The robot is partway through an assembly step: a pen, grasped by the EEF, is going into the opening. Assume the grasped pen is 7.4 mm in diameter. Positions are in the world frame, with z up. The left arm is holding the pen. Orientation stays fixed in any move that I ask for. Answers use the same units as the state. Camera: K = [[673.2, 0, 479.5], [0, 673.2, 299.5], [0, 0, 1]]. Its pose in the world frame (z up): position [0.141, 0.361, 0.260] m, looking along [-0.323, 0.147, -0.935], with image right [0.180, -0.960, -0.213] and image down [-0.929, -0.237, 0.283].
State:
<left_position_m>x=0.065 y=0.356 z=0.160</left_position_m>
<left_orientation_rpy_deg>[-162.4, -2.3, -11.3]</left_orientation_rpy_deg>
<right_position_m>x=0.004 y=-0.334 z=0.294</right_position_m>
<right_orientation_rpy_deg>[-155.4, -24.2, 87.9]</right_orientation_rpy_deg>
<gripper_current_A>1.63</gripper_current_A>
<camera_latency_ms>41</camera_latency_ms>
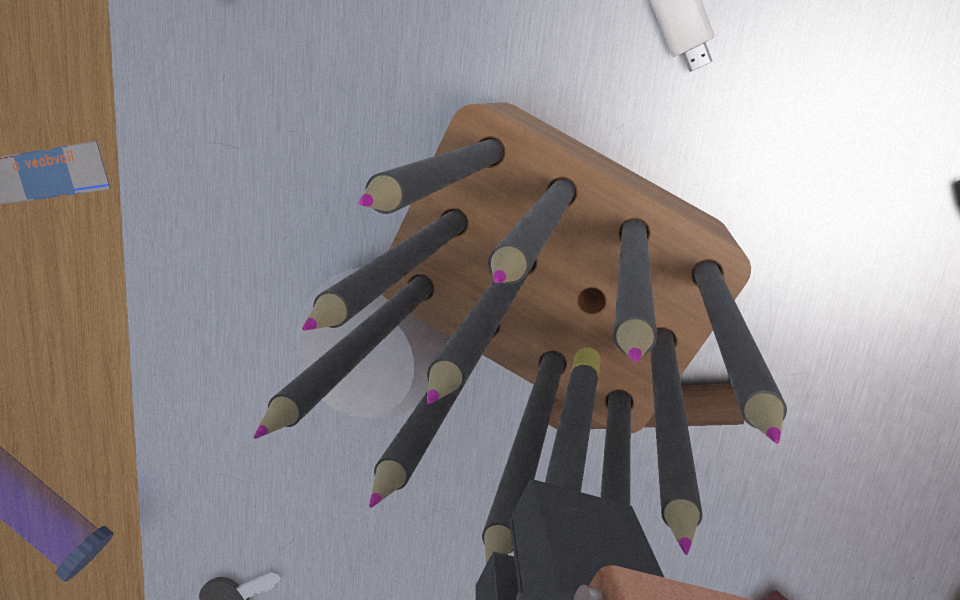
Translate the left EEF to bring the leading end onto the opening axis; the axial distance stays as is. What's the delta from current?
x=0.009 y=0.003 z=0.000

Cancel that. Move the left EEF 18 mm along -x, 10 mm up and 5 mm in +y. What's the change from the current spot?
x=-0.018 y=0.005 z=0.010
